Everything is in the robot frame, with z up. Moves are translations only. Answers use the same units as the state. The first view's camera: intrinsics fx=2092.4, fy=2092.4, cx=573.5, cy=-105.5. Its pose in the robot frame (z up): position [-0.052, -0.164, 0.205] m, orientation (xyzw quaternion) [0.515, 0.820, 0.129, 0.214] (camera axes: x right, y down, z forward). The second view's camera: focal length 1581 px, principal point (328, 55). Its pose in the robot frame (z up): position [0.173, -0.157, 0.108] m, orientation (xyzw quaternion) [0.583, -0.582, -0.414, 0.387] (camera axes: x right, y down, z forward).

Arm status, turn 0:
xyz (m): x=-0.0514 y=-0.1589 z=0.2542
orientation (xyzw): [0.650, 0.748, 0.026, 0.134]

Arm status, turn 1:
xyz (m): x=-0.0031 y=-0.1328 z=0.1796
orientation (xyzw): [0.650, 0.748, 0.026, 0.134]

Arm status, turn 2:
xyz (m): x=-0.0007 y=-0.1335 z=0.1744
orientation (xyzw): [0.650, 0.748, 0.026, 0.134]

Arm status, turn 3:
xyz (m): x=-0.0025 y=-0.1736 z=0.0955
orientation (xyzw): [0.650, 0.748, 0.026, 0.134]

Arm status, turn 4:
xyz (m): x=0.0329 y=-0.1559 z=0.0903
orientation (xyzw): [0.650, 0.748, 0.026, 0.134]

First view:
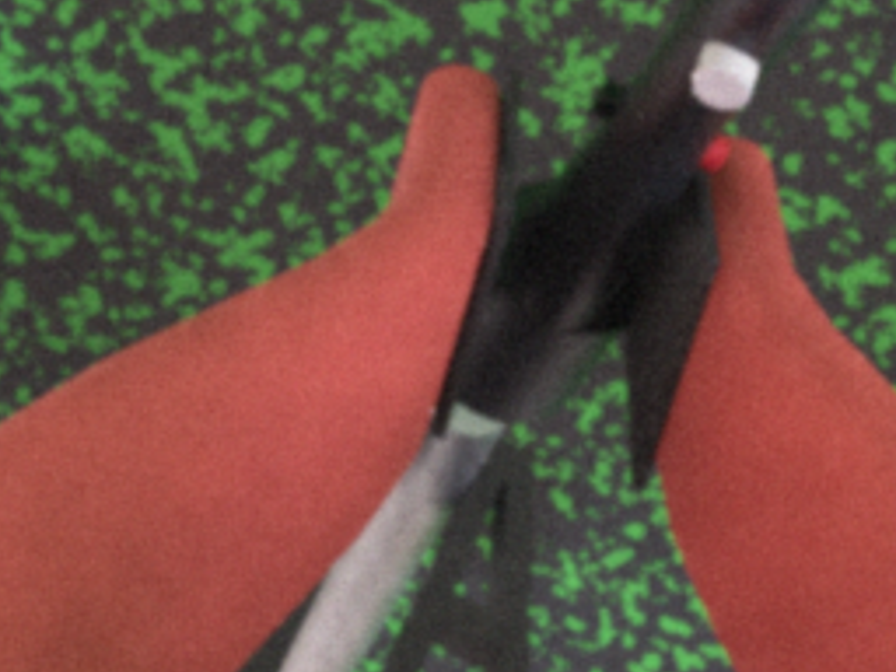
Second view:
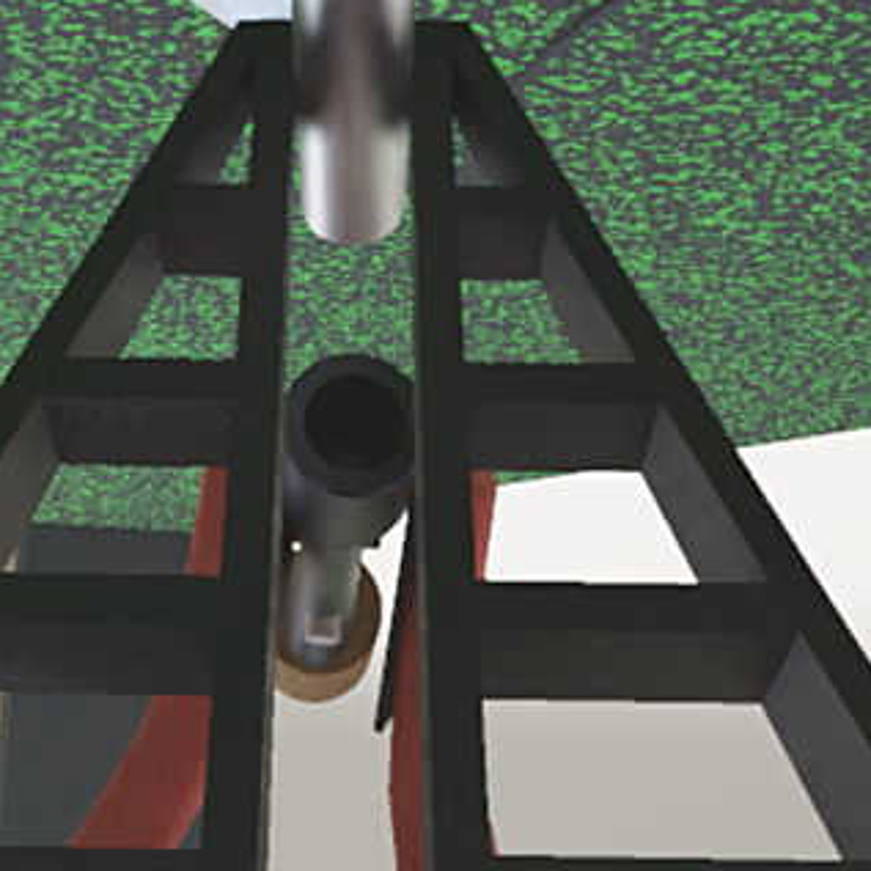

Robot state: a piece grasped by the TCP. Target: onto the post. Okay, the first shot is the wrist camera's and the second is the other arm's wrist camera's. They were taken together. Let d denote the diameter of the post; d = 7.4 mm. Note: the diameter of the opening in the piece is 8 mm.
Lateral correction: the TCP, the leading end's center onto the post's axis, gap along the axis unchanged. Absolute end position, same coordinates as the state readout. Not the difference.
x=0.0307 y=-0.1555 z=0.0828
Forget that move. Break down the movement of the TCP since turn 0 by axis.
x=0.0843 y=0.0030 z=-0.1639
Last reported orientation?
[0.650, 0.748, 0.026, 0.134]
